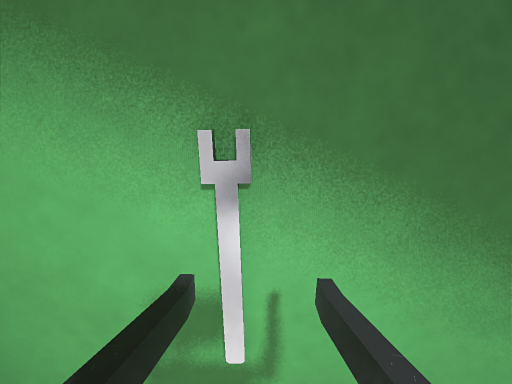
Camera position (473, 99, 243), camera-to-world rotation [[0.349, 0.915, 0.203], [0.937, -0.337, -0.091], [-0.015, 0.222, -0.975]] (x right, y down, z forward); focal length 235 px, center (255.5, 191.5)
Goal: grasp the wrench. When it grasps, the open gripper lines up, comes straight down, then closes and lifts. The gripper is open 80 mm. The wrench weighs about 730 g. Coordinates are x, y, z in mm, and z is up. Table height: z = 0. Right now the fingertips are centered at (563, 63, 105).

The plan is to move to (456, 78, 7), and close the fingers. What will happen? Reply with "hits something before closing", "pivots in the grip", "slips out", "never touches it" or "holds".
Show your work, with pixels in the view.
Open fingertips: (192, 127) and (274, 129)
Their height above the table: 7 mm
Way in: clear.
The fingers overlap it by 7 mm from their tips.
Width at the pads: 49 mm
Once gripped, the pads press on it head-on.
Weight: about 730 g
Center of mass: (230, 246), 120 mm horizontally from the middle of where it's gripped
That's more twist than the pads can resist.
Answer: pivots in the grip

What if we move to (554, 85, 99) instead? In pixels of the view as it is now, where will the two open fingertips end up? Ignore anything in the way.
(222, 259) and (341, 263)

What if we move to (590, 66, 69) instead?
(222, 285) and (318, 288)
